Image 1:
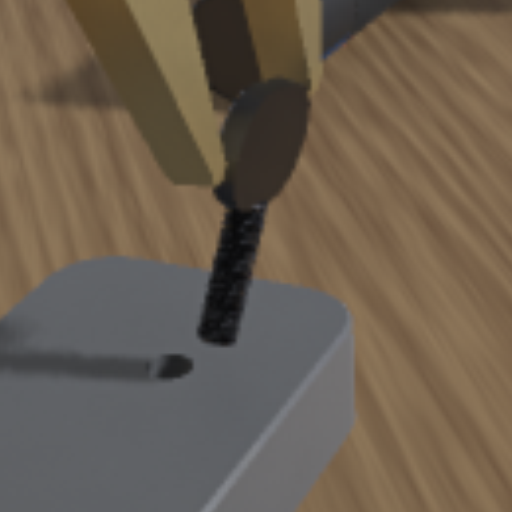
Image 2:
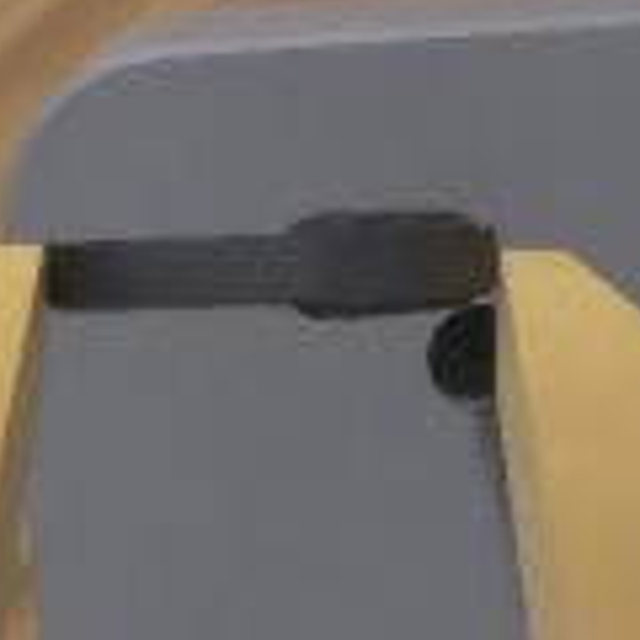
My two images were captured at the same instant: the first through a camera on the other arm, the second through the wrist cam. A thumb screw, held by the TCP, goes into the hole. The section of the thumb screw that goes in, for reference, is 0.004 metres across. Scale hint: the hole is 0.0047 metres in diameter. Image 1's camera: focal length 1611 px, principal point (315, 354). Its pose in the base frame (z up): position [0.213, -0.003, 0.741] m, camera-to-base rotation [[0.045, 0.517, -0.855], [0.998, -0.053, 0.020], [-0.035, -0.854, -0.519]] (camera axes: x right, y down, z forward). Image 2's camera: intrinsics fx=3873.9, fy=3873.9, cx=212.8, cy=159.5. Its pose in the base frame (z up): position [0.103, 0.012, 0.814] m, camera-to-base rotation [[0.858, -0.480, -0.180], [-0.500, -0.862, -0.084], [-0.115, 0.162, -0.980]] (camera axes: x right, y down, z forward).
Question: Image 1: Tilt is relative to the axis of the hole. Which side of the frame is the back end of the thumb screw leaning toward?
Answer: Right
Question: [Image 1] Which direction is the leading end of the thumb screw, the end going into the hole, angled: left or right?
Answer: left
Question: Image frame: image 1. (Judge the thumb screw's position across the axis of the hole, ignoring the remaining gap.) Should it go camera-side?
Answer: No.
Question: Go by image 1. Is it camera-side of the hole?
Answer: Yes.
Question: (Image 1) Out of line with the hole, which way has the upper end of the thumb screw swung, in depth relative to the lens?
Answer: Away from the lens
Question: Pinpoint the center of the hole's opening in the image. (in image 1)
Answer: (169, 366)
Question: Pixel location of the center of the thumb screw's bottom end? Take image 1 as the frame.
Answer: (216, 339)
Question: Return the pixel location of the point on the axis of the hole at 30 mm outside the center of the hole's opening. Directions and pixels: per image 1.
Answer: (140, 72)
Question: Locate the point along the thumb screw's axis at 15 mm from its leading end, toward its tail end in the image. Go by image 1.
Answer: (250, 189)
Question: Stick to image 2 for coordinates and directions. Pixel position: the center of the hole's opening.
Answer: (484, 359)
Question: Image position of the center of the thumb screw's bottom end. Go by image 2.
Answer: (447, 259)
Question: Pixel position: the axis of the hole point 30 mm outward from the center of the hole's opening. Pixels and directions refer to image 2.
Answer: (442, 553)
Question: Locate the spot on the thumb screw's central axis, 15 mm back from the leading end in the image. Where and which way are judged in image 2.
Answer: (313, 266)
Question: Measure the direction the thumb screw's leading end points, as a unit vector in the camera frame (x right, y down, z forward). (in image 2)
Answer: [0.38, 0.01, 0.93]
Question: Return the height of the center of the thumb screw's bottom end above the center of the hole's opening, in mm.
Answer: 3.5
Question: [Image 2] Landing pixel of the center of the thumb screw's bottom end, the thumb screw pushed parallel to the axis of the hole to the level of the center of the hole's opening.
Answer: (452, 243)
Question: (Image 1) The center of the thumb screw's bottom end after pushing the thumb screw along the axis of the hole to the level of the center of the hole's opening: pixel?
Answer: (218, 370)
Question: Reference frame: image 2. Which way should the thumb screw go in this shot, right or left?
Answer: It should go right.
